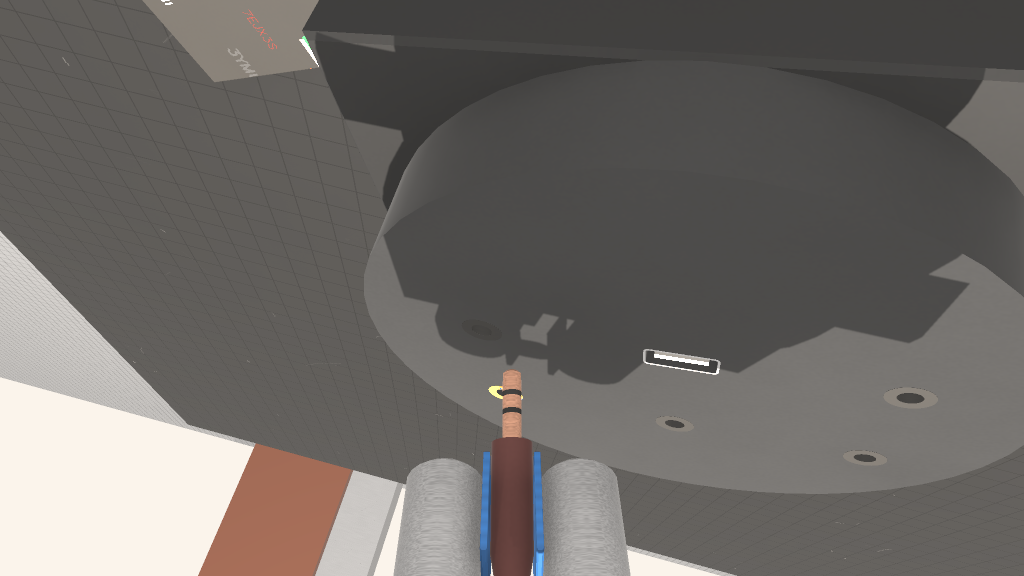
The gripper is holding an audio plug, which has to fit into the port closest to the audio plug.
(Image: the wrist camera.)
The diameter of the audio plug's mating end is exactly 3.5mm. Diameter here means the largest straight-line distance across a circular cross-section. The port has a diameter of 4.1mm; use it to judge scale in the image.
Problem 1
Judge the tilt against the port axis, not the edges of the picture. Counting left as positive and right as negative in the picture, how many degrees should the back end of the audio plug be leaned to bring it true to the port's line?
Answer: 14°
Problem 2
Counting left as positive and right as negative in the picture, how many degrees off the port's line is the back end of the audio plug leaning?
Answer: -14°
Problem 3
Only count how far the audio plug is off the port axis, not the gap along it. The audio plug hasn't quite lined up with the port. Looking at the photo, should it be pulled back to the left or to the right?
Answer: It should be pulled back to the left.
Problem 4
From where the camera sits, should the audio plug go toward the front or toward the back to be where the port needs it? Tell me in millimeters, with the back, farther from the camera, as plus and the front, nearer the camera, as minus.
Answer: -3 mm
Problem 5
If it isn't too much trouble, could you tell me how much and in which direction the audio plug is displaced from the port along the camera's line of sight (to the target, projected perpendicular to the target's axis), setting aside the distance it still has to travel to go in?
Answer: 3 mm away from the camera
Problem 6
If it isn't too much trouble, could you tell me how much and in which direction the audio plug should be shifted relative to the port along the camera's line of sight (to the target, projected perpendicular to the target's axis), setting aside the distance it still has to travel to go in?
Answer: 3 mm toward the camera
